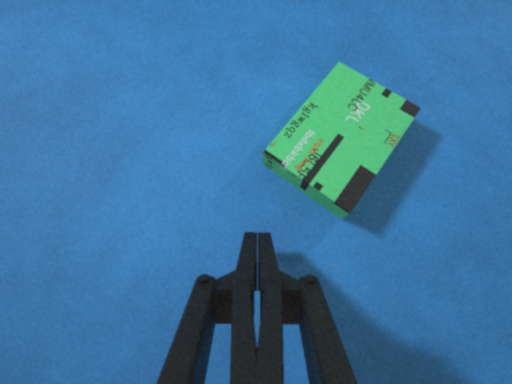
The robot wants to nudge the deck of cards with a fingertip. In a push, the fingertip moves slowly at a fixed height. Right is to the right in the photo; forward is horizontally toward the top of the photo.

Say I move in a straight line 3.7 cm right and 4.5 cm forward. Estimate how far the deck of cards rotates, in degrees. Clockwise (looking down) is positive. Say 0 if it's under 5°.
0

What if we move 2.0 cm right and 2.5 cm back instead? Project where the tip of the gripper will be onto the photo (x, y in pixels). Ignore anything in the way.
(292, 290)

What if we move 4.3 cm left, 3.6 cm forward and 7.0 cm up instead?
(145, 128)

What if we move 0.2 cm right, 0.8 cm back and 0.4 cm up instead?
(260, 257)
